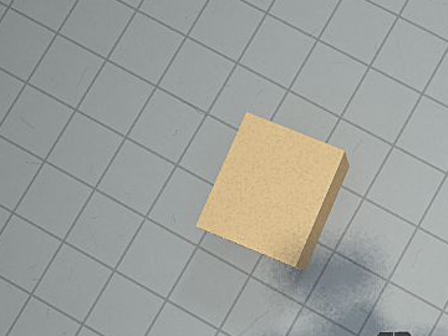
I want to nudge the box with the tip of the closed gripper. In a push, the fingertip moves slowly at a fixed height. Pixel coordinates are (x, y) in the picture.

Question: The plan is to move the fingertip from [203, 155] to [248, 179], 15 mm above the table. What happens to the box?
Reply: It slides along with almost no turn.
